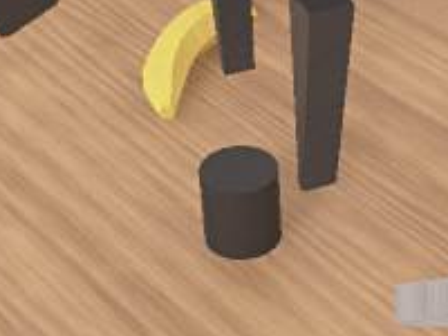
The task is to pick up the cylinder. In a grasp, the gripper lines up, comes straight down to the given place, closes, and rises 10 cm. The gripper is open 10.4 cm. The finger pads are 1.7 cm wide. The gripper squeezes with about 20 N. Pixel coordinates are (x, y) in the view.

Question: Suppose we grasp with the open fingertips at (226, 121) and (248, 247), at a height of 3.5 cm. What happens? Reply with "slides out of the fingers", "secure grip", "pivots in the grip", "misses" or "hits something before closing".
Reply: secure grip
